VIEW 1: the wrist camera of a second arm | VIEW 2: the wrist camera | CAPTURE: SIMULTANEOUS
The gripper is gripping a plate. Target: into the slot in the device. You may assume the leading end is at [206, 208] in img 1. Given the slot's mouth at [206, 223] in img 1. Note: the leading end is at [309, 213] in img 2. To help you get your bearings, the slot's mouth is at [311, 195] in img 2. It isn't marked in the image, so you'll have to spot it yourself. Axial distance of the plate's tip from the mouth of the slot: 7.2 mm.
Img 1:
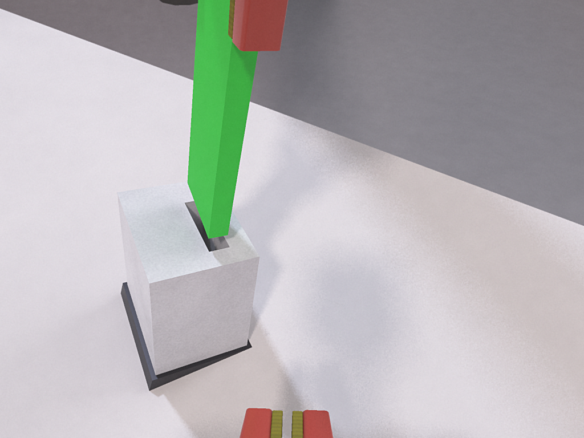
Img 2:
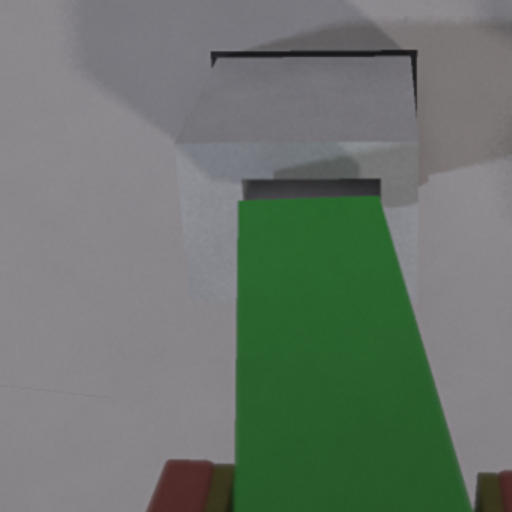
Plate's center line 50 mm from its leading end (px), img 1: [220, 83]
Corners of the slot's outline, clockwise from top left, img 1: [184, 202], [203, 199], [229, 247], [209, 251]
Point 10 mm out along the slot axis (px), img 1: [206, 202]
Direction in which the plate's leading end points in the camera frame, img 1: [-0.20, 0.67, 0.71]
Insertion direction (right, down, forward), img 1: [-0.15, 0.76, 0.63]
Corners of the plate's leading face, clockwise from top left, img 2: [237, 200], [379, 195], [377, 225], [238, 230]
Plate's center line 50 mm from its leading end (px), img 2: [332, 383]
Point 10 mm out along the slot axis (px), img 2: [308, 220]
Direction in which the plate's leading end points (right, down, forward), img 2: [-0.12, -0.37, 0.92]
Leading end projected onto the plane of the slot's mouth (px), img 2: [311, 195]
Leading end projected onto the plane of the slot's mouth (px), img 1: [206, 223]
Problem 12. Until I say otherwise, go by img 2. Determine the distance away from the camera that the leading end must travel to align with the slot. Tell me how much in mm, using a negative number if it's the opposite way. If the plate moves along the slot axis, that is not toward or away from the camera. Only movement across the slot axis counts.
0.0
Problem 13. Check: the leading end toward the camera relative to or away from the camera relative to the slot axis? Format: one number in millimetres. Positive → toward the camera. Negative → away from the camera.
0.0
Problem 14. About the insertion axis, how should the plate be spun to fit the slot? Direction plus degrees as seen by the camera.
CCW 2°
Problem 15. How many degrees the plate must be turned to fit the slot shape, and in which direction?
2° counterclockwise
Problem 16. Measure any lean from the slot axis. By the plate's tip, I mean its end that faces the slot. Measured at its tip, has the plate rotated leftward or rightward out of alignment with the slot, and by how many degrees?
Leftward, 8°
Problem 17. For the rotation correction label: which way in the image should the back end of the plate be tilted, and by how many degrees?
Left, 8°
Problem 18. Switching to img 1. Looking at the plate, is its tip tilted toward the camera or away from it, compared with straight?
away
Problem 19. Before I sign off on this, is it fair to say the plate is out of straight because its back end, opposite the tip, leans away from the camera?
No
